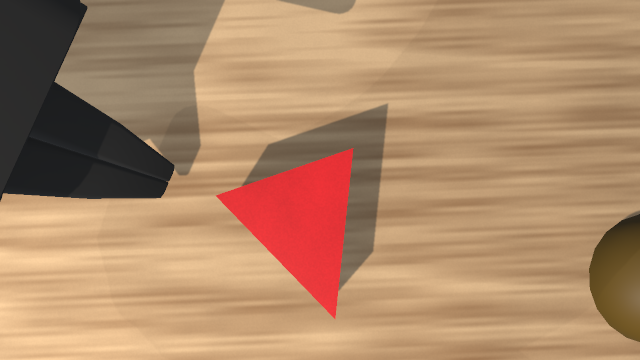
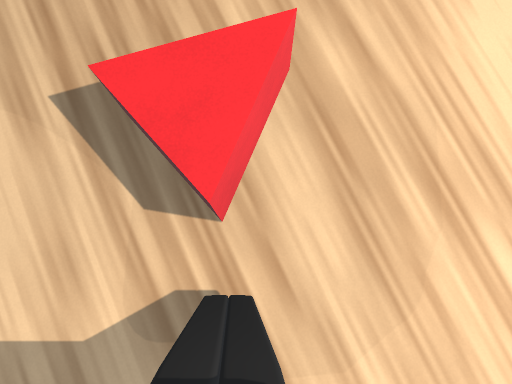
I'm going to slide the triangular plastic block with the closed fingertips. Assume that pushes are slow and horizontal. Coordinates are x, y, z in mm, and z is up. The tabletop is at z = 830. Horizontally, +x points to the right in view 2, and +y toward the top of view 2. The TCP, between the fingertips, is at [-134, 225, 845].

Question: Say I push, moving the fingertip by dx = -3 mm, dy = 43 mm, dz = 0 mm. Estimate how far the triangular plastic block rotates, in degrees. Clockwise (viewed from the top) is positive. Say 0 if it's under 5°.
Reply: 0
